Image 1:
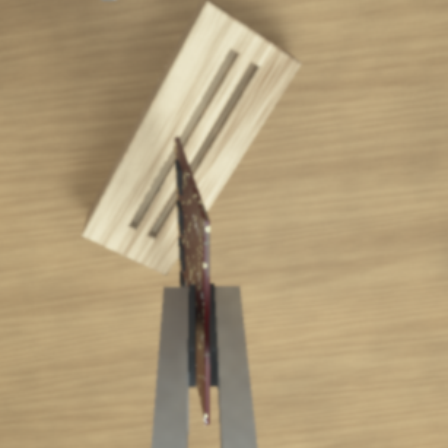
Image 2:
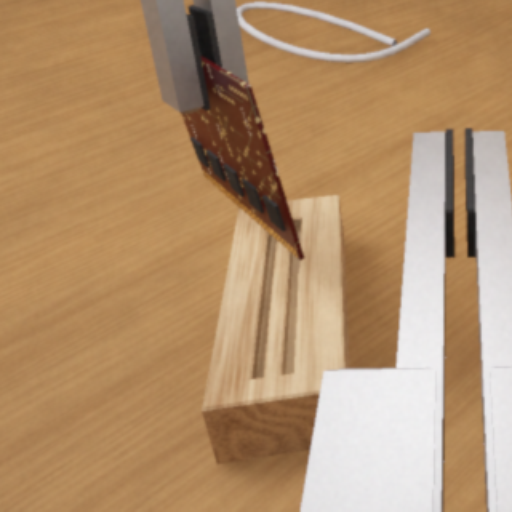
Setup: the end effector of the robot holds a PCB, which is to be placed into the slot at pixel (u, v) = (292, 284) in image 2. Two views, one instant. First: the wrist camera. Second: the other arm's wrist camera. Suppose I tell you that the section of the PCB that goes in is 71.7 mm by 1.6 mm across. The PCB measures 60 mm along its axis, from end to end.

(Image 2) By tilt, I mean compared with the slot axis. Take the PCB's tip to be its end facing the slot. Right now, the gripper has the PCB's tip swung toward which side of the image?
Right
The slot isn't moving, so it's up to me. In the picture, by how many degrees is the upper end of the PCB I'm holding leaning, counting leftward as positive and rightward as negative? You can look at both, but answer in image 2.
6°
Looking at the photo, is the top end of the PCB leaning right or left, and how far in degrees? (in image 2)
Left, 6°
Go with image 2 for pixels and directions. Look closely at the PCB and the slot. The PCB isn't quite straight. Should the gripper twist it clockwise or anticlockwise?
clockwise
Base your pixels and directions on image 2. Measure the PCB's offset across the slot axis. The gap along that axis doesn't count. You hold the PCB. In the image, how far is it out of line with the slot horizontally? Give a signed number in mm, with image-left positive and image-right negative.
+9.2 mm
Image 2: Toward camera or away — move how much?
26.6 mm toward the camera.
